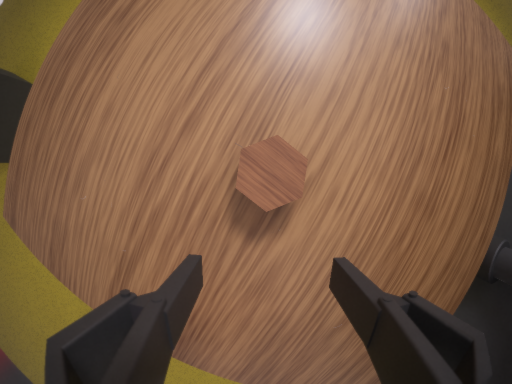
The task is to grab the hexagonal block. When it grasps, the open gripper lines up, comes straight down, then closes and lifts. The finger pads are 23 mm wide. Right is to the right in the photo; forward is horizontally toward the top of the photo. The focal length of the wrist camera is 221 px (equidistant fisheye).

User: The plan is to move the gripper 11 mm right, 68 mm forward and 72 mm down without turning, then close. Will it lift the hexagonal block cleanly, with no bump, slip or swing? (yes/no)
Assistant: yes
